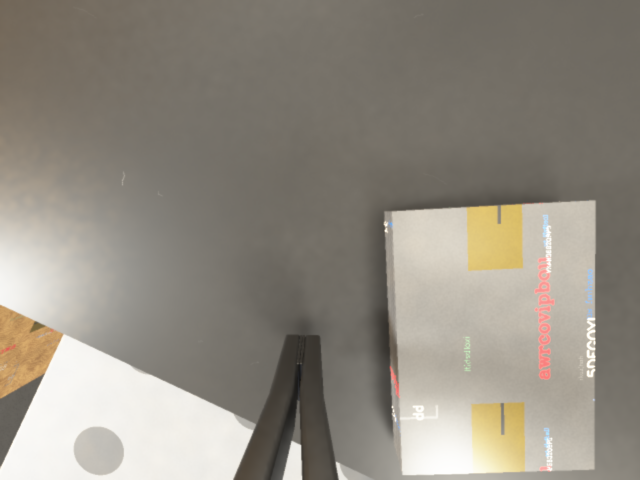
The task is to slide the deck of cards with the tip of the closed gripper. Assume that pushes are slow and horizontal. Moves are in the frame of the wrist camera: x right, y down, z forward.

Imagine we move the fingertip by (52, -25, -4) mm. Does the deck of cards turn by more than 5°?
Yes.

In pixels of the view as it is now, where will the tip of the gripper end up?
(443, 288)
